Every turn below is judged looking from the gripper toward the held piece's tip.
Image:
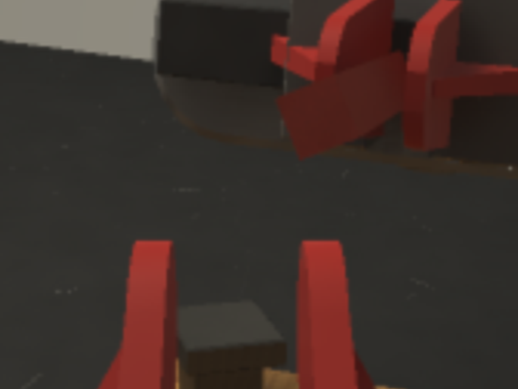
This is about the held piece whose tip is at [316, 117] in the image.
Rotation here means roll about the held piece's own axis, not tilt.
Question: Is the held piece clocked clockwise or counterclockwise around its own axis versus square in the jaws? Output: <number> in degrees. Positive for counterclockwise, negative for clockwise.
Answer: -27

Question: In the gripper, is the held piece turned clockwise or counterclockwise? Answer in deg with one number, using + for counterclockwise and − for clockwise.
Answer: -27
